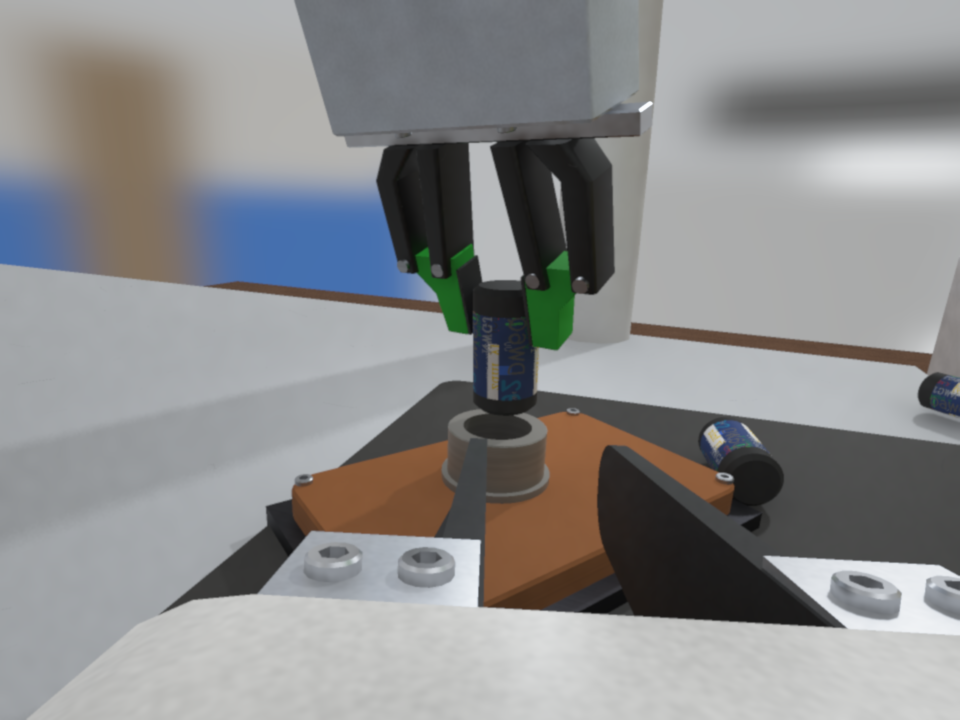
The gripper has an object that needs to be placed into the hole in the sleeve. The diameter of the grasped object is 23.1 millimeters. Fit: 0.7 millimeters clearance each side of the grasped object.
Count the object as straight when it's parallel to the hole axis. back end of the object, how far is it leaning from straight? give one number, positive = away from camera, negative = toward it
-2°

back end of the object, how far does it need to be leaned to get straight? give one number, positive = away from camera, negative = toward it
+2°
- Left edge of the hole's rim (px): (463, 423)
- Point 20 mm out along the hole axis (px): (500, 372)
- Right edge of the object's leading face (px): (530, 405)
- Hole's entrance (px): (497, 425)
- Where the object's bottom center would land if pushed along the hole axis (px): (503, 420)

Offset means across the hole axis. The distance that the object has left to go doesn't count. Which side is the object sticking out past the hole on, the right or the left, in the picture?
right

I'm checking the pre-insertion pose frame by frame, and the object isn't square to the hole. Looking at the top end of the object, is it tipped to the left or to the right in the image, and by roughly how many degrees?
To the left, about 2°

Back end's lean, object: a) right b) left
b
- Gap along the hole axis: 5.9 mm
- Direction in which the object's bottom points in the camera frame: [0.00, 0.95, 0.32]

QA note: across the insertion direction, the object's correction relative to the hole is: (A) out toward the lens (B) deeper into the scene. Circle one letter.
A

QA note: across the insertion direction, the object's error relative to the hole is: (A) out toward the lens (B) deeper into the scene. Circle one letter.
B
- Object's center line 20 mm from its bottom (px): (505, 352)
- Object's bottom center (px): (504, 405)
